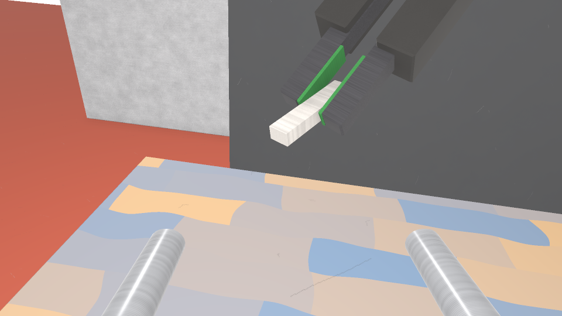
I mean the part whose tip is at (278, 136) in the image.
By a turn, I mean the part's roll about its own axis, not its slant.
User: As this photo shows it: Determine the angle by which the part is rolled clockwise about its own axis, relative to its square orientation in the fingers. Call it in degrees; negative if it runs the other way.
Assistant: -10
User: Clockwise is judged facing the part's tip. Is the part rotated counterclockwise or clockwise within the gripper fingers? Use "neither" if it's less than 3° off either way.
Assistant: Counterclockwise
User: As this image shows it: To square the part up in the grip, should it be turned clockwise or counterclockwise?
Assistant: Clockwise
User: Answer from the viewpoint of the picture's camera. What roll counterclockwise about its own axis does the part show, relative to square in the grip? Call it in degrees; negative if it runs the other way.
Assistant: 10
